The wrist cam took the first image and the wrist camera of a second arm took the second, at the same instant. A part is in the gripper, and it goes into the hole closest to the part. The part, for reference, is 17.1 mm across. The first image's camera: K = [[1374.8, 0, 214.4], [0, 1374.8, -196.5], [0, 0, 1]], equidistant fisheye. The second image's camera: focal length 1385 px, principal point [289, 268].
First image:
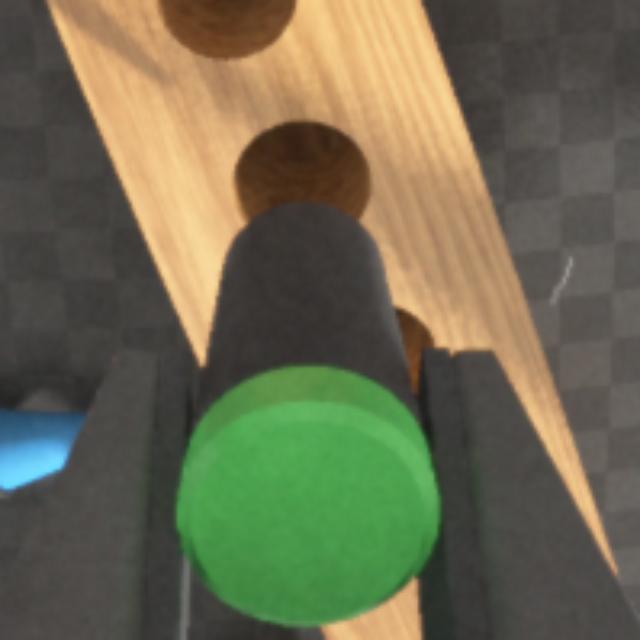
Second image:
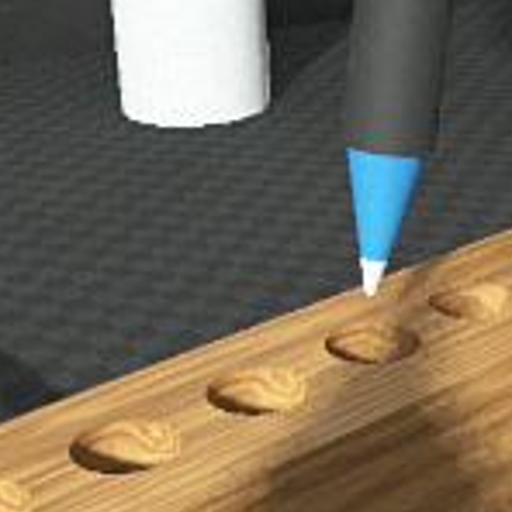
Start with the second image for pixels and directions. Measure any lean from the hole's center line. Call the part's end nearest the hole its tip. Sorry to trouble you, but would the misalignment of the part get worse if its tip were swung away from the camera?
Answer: No
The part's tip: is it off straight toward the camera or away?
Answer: Toward, by 4.2°.
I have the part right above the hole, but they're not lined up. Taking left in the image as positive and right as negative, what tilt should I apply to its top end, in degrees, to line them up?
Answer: 7.2°
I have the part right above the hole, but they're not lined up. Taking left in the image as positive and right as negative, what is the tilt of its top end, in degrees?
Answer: -7.2°
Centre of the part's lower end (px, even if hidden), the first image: [301, 215]
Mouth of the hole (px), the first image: [301, 185]
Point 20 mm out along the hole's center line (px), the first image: [305, 246]
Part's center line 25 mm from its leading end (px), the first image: [302, 271]
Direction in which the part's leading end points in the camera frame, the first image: [0.06, 0.06, 1.00]
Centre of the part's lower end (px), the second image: [370, 294]
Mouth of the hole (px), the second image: [372, 342]
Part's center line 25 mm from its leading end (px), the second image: [385, 163]
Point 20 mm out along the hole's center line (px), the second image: [370, 243]
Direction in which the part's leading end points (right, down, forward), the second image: [-0.09, 0.95, 0.30]
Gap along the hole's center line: 9.9 mm
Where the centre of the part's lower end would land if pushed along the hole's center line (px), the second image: [371, 342]
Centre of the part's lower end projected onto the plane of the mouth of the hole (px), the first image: [299, 186]
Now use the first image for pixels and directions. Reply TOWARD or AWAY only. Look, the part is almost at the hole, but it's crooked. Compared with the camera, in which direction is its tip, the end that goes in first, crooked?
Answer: AWAY
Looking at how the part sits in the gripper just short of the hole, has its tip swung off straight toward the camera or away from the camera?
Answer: Its tip has swung 8.3° away from the camera.
